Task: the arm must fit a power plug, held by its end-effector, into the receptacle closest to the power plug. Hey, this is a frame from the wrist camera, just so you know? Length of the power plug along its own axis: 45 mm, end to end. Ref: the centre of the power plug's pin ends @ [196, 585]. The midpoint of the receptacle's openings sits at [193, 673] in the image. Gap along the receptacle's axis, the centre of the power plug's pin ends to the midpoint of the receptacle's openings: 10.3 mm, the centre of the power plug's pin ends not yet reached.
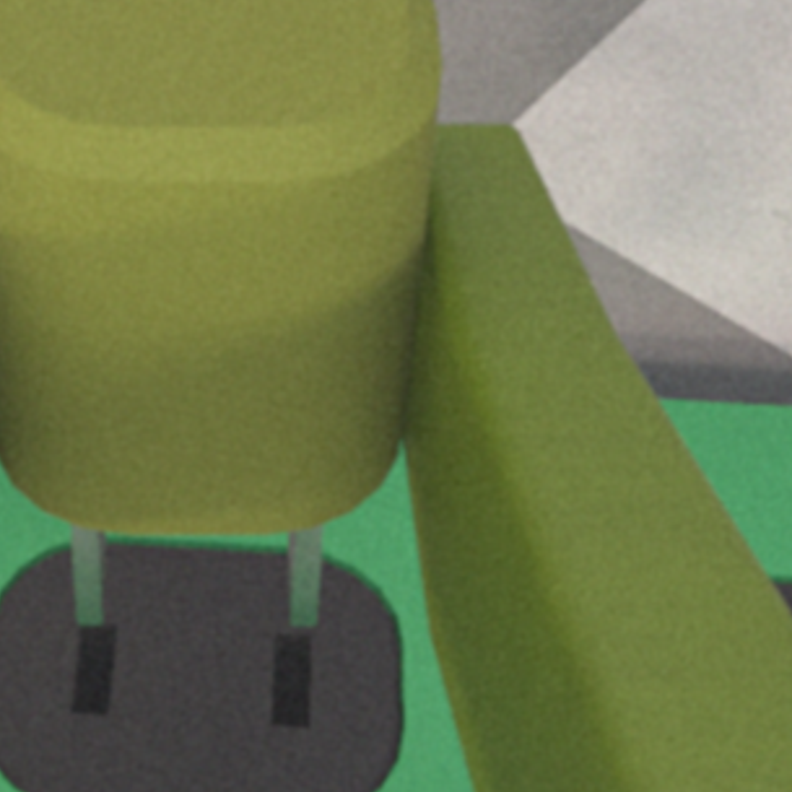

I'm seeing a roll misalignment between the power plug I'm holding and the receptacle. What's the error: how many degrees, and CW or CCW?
3.0° CCW
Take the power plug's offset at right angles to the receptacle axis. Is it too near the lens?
Yes
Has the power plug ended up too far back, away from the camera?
No
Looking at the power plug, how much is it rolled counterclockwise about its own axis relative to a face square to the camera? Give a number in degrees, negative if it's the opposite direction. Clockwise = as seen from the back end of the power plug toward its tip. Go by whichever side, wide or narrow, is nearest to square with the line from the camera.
-0.1
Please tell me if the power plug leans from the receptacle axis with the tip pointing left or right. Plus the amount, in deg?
Right, 1.3 deg
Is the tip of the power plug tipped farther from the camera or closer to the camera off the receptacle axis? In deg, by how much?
Farther, 2.1 deg
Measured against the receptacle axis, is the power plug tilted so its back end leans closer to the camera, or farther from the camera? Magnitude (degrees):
Closer, 2.1 deg
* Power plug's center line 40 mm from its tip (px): [197, 88]
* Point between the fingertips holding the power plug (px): [197, 278]
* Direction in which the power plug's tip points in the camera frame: [0.00, 0.66, 0.75]
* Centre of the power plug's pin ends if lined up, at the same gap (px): [197, 574]
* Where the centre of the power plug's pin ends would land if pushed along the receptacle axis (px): [192, 683]
